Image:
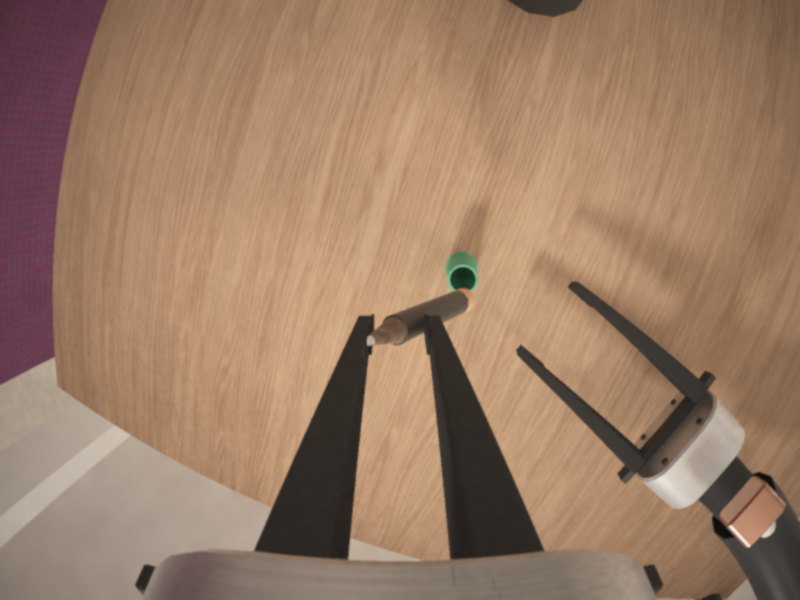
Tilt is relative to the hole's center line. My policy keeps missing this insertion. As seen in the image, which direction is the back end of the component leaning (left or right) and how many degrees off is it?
Left, 25 degrees
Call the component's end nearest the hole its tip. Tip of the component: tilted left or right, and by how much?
Right by 25°
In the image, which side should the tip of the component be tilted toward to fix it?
Left
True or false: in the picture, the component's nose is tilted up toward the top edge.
False
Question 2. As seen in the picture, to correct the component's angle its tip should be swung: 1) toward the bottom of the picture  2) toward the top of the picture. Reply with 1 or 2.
2
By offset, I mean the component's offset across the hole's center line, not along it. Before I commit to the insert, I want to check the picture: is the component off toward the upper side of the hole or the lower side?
It's off toward the lower side in the picture.
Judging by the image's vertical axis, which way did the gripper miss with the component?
Down
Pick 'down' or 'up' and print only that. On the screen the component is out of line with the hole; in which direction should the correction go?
up
